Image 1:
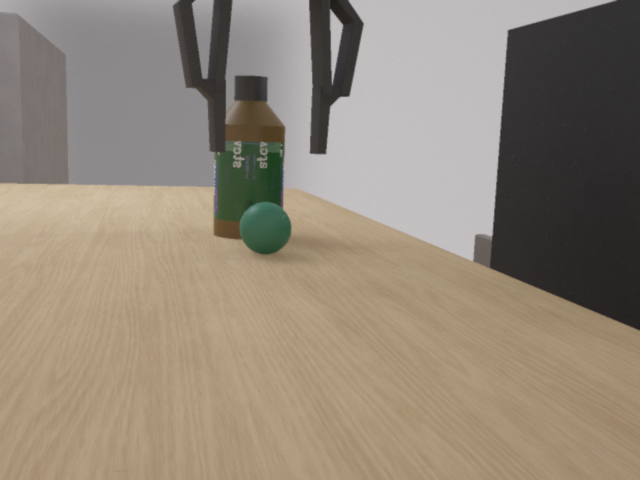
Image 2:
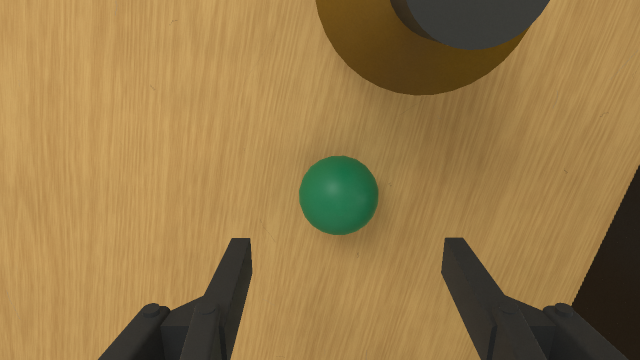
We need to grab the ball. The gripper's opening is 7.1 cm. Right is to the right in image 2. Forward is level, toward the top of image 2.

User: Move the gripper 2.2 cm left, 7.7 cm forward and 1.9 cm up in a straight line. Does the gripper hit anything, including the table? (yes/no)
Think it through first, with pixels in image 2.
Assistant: Path of the gripper's tip: (347, 256) to (274, 43)
Height above the table: 7.4 cm to 9.3 cm
After 6.1 cm, a finger hits the bottle at (425, 93).
Answer: yes
